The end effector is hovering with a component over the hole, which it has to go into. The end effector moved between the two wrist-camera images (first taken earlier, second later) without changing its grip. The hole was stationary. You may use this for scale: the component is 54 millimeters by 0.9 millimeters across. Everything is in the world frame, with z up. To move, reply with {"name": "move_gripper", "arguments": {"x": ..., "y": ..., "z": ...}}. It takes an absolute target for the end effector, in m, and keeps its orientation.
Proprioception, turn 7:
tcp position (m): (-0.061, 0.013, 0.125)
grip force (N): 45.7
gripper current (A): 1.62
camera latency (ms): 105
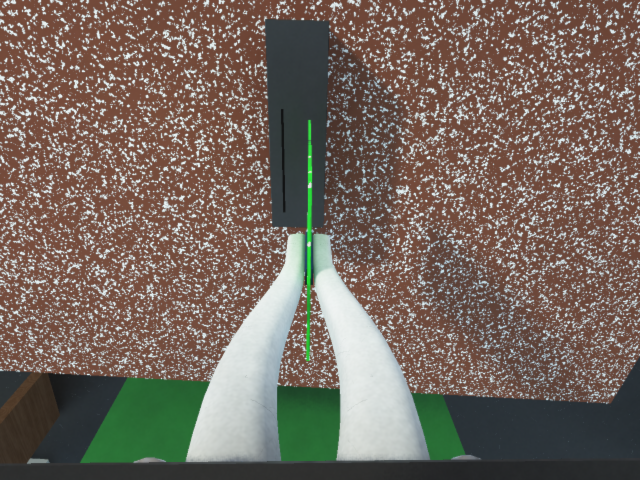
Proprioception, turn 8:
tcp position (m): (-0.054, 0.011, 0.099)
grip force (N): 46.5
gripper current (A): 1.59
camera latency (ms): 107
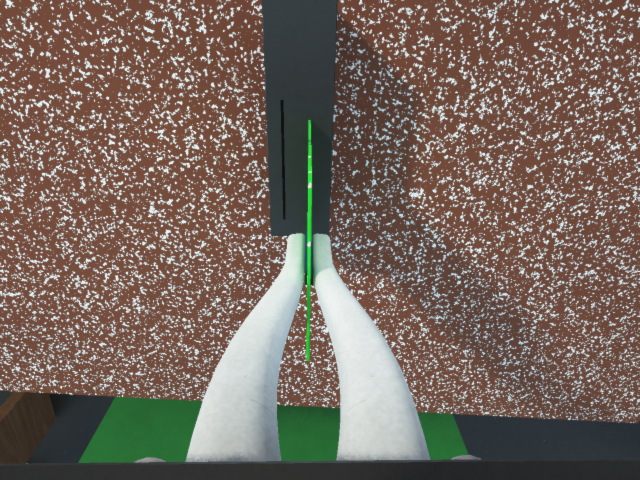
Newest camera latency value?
107 ms
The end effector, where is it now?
(-0.054, 0.011, 0.099)
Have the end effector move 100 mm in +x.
{"name": "move_gripper", "arguments": {"x": 0.046, "y": 0.011, "z": 0.099}}
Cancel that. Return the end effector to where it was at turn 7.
{"name": "move_gripper", "arguments": {"x": -0.061, "y": 0.013, "z": 0.125}}
